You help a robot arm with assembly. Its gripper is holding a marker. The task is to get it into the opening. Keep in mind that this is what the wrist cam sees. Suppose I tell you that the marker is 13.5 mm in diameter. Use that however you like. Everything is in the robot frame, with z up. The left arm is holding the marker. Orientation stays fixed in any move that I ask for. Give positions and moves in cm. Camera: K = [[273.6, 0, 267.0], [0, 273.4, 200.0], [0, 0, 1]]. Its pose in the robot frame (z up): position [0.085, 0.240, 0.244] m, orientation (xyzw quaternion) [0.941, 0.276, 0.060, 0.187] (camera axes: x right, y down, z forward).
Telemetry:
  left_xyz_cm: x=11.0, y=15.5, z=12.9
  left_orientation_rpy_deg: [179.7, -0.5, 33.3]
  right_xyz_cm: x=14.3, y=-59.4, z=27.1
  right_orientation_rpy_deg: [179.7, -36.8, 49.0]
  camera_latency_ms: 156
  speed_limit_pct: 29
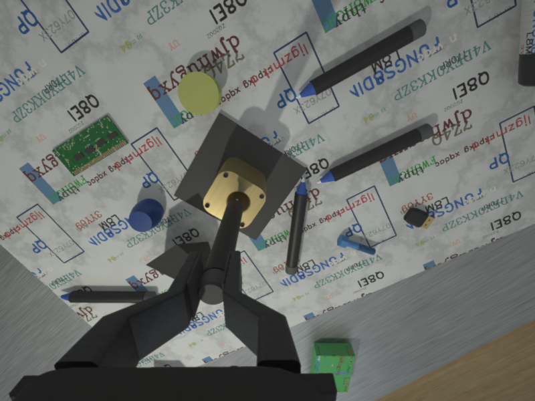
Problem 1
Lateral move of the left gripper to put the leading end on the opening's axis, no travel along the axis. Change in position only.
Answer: x=0.2, y=-0.2, z=0.0
